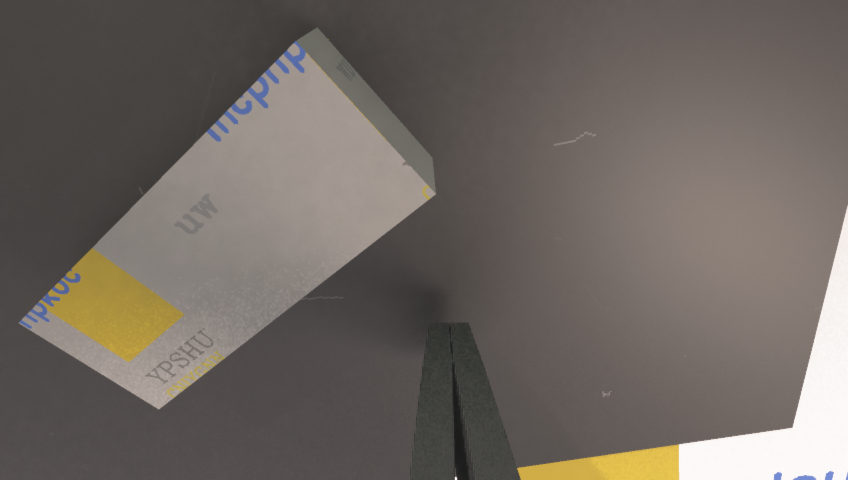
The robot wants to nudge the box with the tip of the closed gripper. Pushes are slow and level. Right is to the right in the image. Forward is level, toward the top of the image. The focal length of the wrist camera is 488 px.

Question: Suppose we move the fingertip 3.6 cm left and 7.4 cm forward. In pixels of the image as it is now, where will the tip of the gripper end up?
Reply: (271, 69)

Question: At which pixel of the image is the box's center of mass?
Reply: (229, 238)

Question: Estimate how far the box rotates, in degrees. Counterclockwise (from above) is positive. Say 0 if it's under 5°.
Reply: 43
